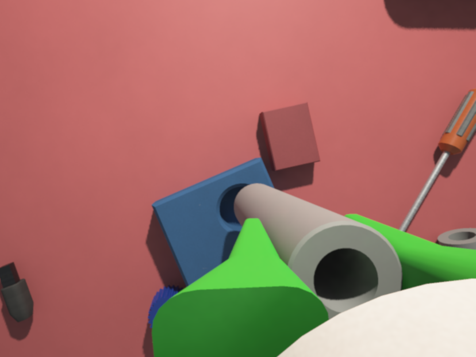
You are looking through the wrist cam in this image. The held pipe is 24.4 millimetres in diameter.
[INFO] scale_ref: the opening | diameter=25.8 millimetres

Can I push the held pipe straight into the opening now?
Not yet. Move the held pipe 5.7 mm left and 3.7 mm down in the image. Then slide it straight in.
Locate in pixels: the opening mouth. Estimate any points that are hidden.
(242, 209)
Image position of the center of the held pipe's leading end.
(257, 206)
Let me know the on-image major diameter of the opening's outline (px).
46
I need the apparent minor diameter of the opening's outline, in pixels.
45
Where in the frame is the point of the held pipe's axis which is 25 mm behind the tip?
(266, 214)
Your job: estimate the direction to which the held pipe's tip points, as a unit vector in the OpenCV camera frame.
[0.00, 0.00, 1.00]
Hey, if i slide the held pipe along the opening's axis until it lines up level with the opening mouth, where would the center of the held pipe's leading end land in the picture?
(252, 203)
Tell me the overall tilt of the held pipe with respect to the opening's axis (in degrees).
0
